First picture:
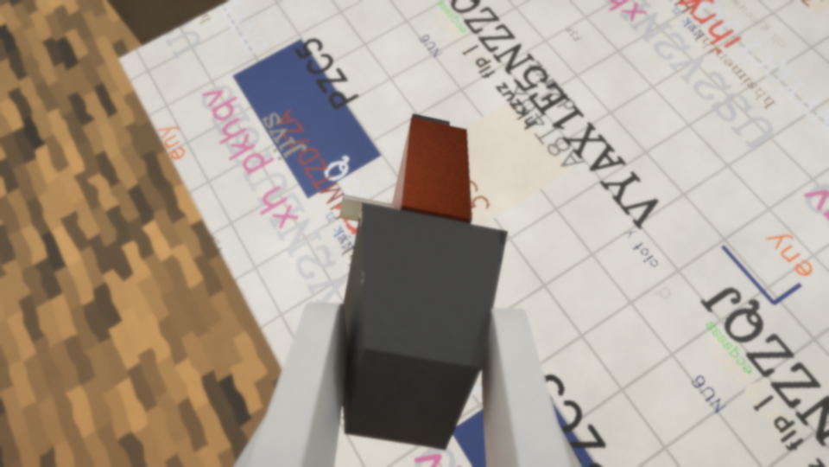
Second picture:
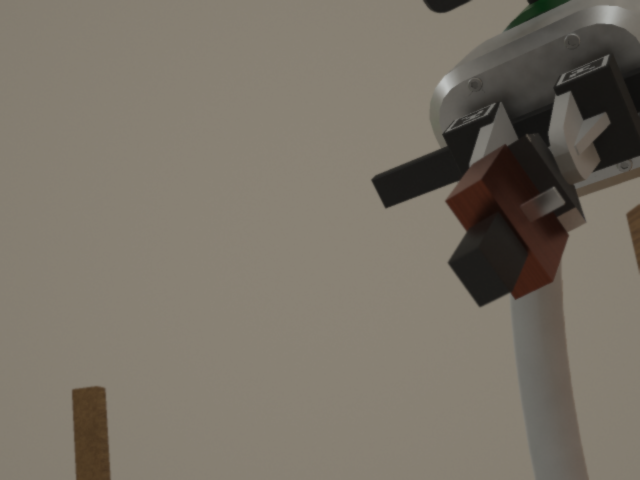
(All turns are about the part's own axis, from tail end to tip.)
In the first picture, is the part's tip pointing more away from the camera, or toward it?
away
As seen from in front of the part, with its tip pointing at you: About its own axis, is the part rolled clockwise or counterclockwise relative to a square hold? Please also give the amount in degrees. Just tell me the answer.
counterclockwise, 10.6°
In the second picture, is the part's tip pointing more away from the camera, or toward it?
toward
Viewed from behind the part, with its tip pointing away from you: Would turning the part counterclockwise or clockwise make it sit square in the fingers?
counterclockwise
